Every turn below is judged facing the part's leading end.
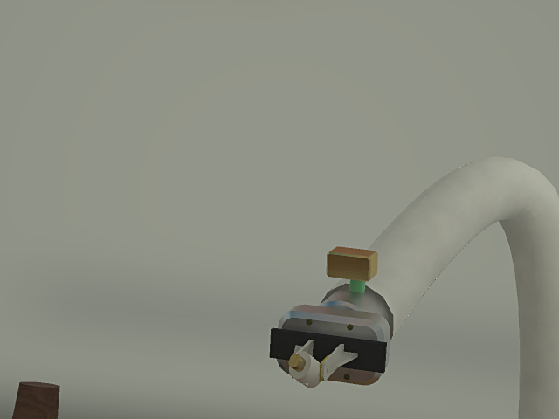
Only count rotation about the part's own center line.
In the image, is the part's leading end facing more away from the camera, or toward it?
toward
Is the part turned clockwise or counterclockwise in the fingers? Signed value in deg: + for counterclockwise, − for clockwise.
-14
